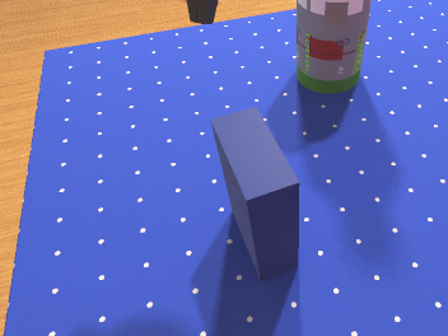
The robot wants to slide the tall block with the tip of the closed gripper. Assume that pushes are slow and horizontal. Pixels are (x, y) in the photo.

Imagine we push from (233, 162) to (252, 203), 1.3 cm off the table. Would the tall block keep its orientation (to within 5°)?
Yes

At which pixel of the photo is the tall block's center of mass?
(258, 199)

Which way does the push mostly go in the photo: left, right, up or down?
down
